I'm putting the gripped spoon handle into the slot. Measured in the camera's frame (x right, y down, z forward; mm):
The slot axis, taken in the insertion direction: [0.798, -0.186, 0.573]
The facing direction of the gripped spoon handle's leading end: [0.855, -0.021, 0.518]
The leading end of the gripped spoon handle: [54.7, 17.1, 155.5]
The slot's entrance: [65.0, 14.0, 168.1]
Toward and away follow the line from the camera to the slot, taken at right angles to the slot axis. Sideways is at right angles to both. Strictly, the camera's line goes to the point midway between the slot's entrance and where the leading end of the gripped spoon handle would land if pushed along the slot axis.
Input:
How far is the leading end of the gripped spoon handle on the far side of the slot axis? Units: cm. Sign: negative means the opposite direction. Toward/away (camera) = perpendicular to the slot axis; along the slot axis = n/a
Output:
-0.4
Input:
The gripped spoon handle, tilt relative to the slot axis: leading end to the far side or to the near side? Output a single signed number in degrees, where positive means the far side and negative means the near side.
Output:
0
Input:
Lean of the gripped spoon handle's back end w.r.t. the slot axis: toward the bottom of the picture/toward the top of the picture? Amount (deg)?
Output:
10 degrees up
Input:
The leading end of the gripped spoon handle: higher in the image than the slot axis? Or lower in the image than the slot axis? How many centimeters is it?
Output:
0.2 cm lower
